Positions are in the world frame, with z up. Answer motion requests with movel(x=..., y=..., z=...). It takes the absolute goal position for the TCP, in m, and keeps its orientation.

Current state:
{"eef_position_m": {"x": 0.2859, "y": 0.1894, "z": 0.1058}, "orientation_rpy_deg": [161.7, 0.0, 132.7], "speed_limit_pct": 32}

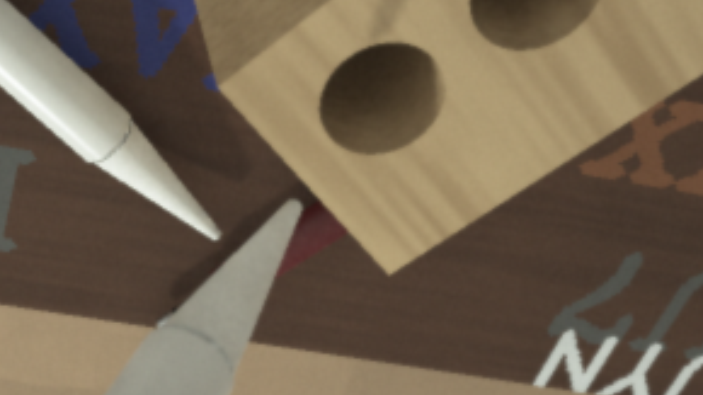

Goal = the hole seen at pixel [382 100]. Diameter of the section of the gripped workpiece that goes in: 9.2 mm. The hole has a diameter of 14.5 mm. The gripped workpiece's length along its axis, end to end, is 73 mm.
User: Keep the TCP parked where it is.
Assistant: movel(x=0.2859, y=0.1894, z=0.1058)
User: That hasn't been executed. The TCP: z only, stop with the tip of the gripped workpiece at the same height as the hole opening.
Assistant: movel(x=0.2859, y=0.1894, z=0.0968)
